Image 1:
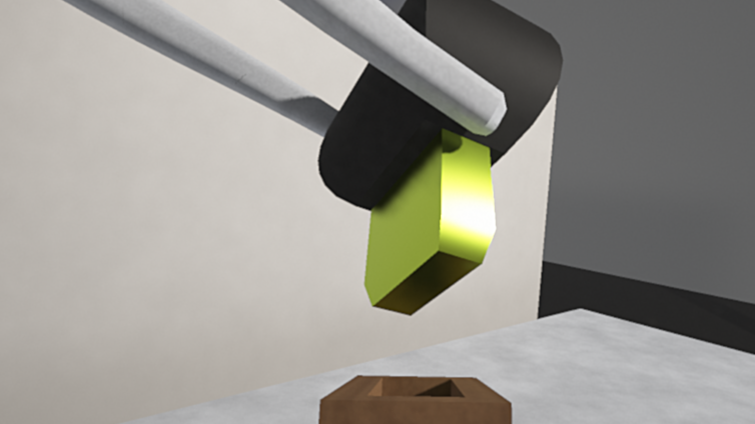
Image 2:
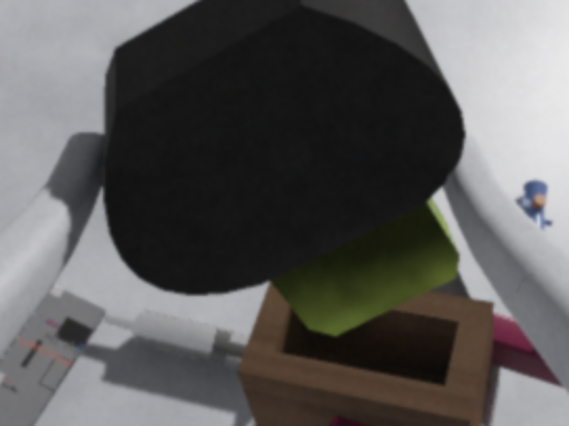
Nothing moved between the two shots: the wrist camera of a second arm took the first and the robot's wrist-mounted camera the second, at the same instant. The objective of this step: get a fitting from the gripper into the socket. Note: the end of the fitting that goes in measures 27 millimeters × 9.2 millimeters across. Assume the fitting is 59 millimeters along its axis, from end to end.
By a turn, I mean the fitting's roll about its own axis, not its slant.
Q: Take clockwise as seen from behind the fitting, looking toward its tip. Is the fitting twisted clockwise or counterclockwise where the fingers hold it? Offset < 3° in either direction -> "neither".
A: counterclockwise
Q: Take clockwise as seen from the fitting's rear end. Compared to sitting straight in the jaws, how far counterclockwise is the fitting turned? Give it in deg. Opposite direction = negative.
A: 9
